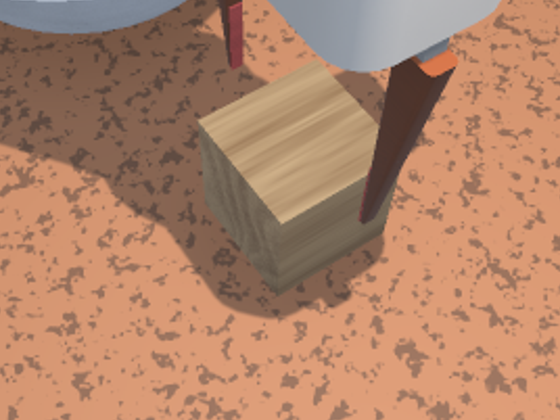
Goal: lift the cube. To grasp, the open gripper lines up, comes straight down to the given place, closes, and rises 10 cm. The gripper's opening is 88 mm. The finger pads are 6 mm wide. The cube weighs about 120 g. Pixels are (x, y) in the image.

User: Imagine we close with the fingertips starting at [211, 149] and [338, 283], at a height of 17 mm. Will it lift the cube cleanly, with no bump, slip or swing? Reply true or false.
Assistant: true
